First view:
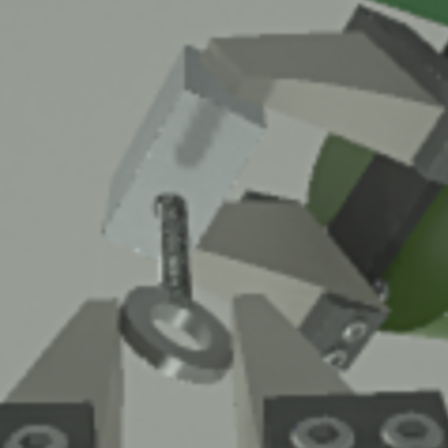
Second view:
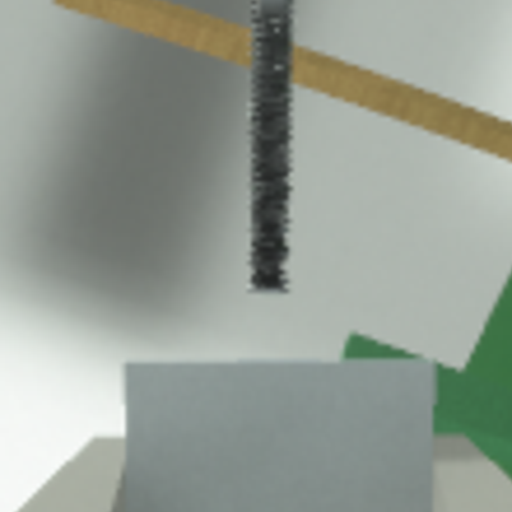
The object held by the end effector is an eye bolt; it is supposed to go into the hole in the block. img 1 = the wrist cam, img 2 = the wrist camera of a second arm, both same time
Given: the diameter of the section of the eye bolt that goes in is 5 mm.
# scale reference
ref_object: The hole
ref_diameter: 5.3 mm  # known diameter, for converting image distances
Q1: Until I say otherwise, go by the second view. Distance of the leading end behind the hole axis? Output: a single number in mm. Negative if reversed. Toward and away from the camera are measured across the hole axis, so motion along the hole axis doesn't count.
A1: 0.6
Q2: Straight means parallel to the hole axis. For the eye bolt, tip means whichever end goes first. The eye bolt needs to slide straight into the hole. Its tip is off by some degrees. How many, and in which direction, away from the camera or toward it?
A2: 2 degrees, away from the camera.
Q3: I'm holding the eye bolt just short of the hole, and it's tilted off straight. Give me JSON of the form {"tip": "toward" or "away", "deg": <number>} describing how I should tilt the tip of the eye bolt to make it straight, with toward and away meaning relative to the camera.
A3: {"tip": "toward", "deg": 2}
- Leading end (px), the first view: (172, 205)
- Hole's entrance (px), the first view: (166, 207)
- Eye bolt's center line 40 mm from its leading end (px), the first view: (176, 337)
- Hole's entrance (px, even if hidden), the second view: (230, 361)
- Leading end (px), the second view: (268, 293)
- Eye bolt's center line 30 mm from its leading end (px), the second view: (272, 26)
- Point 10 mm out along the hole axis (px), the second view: (230, 269)
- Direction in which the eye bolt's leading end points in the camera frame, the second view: [-0.02, 1.00, 0.05]
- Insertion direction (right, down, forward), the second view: [0.00, 1.00, 0.02]
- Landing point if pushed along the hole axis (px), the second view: (268, 361)
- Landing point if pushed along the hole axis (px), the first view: (173, 187)
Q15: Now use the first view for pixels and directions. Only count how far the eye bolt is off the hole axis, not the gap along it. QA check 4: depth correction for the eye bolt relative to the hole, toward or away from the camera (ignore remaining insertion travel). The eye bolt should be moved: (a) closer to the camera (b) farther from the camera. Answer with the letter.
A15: b
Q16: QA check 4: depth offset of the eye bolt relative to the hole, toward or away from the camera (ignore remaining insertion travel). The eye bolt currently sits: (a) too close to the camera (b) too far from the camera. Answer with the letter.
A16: a
